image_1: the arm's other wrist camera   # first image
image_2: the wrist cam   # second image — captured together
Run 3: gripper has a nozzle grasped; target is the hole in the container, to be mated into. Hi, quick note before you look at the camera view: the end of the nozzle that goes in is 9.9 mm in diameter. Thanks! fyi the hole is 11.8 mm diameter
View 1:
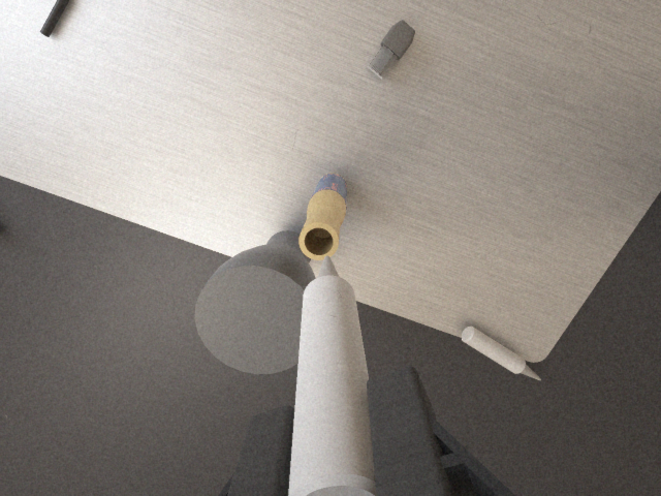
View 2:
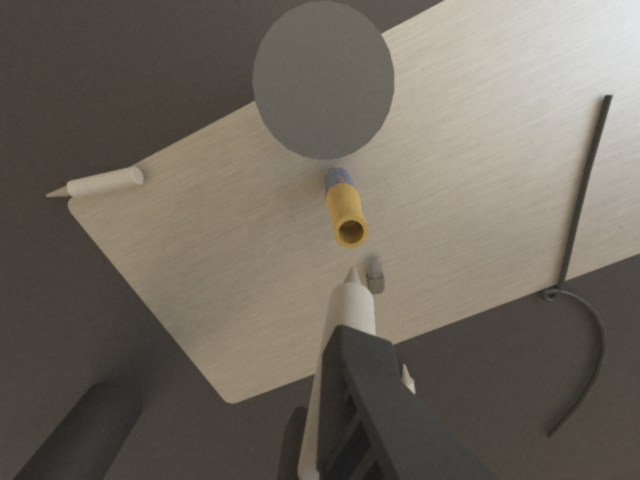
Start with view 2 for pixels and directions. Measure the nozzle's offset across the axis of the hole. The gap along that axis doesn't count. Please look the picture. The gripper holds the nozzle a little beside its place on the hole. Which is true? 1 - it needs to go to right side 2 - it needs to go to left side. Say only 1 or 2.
1
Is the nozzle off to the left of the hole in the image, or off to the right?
It's off to the left.
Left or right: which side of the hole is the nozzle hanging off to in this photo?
left
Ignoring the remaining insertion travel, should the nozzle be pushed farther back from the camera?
No.
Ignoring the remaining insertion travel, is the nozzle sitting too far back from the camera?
Yes.
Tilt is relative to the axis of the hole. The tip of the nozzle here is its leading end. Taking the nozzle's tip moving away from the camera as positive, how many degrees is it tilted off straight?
3°
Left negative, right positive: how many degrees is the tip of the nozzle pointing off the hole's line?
7°
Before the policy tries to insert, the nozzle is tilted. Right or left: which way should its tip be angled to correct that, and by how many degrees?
Left, 7 degrees
